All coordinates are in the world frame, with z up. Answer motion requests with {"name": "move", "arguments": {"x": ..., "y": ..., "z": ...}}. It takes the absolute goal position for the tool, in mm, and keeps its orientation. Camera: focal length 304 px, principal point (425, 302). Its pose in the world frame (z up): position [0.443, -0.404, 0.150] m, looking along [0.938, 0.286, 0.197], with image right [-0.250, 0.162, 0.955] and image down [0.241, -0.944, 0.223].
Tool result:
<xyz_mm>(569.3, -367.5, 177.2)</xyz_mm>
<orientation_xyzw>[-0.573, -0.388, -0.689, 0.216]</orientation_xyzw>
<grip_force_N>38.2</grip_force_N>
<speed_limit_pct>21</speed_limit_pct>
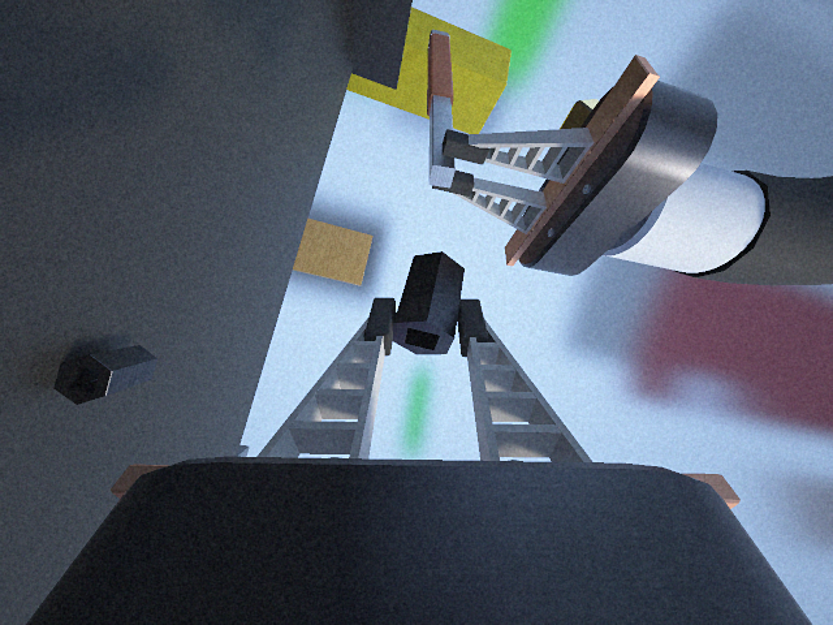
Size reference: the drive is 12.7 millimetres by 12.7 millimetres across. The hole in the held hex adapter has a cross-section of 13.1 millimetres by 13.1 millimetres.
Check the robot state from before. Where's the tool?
(569.3, -367.5, 177.2)

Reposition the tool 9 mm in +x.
{"name": "move", "arguments": {"x": 578.3, "y": -367.5, "z": 177.2}}

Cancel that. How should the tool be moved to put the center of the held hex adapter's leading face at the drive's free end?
{"name": "move", "arguments": {"x": 575.7, "y": -308.7, "z": 172.8}}
